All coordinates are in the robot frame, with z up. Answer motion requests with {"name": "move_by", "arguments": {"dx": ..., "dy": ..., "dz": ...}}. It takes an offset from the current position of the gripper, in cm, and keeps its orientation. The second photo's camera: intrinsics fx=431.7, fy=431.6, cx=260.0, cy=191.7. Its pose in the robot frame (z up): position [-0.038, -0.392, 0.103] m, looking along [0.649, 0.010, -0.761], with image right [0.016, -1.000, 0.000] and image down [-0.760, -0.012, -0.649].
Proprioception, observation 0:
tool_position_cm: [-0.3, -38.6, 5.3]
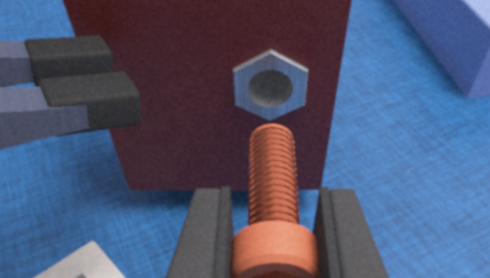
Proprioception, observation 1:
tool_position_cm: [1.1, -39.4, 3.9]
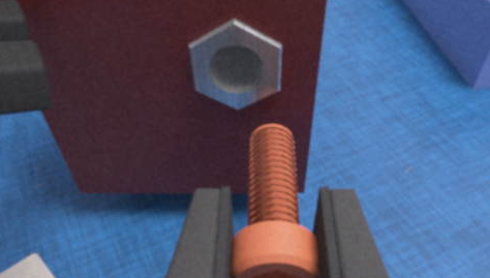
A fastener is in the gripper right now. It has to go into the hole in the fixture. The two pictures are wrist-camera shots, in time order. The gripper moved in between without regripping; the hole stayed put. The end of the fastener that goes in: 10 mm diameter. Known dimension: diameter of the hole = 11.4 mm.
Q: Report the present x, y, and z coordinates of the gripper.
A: [1.1, -39.4, 3.9]
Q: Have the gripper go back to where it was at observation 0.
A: {"name": "move_by", "arguments": {"dx": -1.4, "dy": 0.8, "dz": 1.4}}
